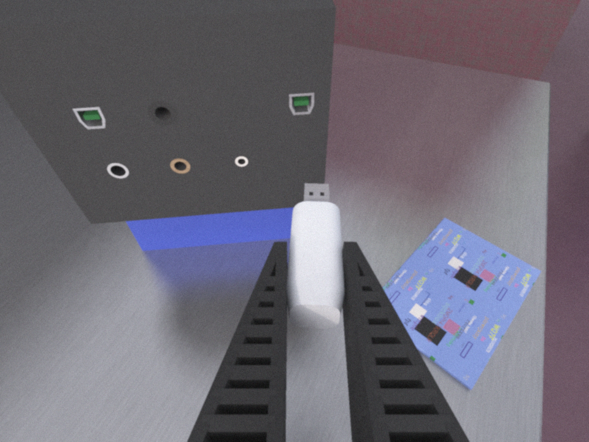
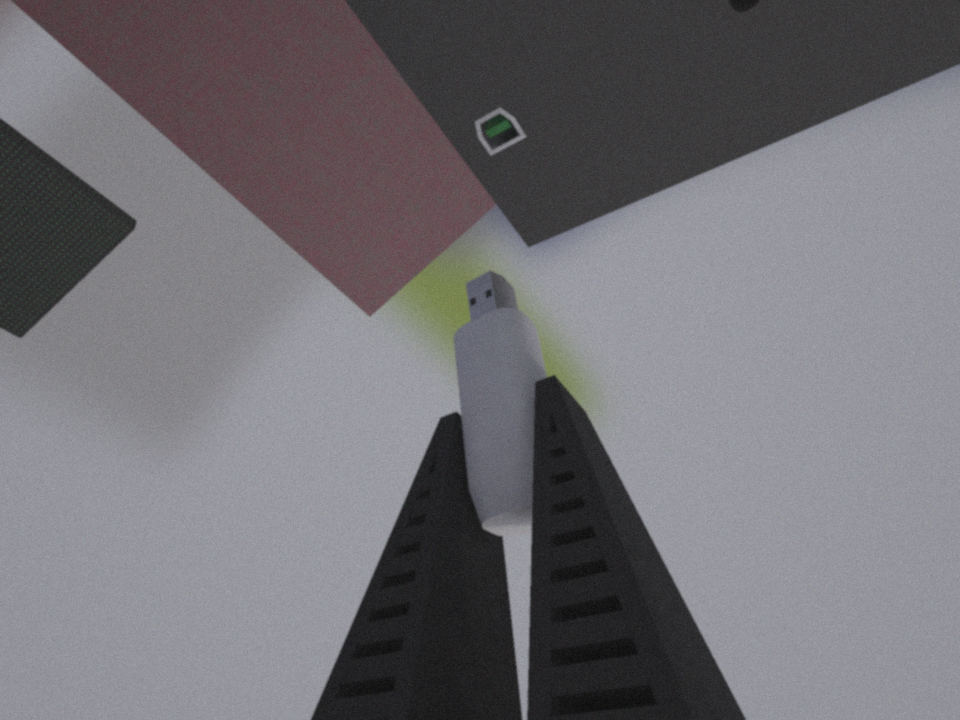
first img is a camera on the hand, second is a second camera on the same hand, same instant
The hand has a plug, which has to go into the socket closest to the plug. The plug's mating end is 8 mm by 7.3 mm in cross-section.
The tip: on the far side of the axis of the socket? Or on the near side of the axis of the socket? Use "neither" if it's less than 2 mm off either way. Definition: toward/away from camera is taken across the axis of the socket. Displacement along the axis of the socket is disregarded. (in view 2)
neither
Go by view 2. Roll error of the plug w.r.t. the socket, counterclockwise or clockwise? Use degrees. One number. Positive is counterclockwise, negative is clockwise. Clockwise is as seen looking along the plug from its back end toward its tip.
-1
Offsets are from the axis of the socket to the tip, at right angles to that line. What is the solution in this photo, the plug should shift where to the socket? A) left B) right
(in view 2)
A
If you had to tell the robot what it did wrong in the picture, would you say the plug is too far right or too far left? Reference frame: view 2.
I'd say it's too far right.
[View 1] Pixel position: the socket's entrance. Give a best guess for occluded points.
(301, 104)
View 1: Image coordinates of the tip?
(316, 191)
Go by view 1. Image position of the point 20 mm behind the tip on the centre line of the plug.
(315, 233)
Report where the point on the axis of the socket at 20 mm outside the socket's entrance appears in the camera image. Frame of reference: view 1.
(307, 130)
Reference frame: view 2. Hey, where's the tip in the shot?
(487, 286)
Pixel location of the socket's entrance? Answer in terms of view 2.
(498, 130)
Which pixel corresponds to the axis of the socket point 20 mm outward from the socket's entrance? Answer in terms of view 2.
(492, 177)
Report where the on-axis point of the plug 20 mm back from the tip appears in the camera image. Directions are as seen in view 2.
(500, 367)
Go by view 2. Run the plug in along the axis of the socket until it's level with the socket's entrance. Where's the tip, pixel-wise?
(503, 130)
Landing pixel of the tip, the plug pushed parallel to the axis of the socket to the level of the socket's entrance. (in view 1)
(299, 103)
